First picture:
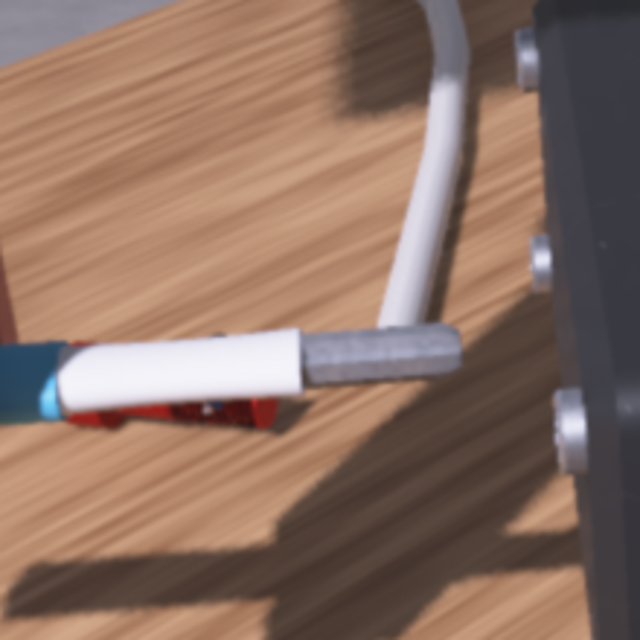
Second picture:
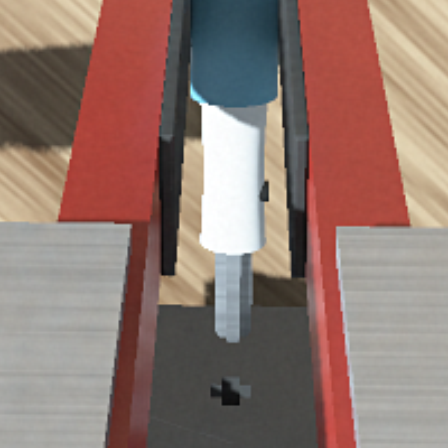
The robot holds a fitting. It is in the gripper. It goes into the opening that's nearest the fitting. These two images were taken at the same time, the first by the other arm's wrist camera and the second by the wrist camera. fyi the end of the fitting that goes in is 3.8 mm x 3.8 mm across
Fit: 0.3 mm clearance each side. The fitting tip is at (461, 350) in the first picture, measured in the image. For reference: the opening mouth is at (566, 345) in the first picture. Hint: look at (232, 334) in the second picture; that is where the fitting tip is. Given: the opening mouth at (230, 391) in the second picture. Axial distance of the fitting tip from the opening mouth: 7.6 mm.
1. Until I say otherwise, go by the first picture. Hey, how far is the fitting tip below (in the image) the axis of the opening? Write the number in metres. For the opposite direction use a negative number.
-0.0002
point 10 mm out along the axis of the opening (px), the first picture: (428, 355)
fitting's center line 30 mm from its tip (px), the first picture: (46, 381)
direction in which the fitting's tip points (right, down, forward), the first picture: [1.00, -0.08, 0.01]
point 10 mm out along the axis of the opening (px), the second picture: (231, 314)
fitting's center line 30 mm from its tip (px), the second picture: (234, 83)
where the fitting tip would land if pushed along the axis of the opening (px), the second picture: (232, 392)
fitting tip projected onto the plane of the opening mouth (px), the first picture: (565, 341)
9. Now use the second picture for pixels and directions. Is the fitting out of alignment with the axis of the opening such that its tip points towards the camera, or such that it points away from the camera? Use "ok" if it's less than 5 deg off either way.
ok
